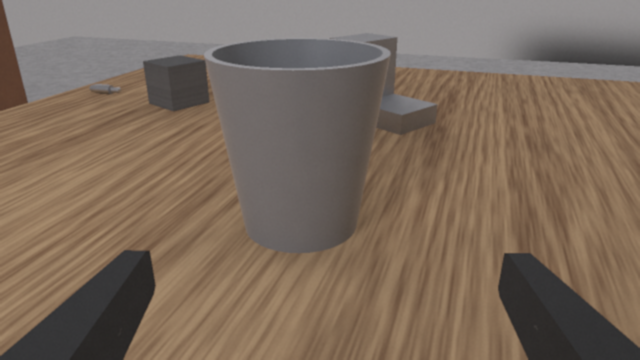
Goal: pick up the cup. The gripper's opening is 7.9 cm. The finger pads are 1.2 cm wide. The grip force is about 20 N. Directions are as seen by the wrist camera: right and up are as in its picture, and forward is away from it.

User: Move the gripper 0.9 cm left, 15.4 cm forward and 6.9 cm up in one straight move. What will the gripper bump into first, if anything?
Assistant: The cup

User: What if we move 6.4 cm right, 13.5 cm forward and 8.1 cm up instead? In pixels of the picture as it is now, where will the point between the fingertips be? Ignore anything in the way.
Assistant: (450, 60)

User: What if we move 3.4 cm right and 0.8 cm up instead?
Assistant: (476, 236)

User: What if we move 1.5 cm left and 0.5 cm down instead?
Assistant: (260, 289)

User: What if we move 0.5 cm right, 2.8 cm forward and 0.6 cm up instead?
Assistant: (342, 232)
